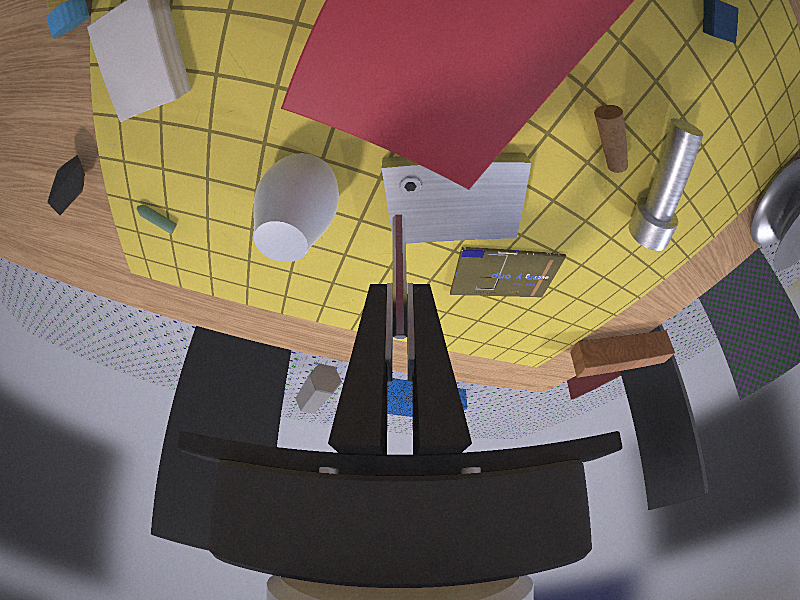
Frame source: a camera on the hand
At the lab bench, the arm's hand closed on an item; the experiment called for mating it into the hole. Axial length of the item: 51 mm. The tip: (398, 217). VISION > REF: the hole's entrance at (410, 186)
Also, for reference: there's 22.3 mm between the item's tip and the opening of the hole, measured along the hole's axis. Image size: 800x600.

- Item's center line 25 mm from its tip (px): (399, 270)
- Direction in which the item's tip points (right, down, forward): [-0.01, -0.91, 0.41]
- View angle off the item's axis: 51°
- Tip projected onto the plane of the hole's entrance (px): (398, 187)

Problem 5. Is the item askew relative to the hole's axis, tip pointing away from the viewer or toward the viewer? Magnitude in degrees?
Toward, 12°

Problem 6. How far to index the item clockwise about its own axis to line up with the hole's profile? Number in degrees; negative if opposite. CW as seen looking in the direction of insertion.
-6
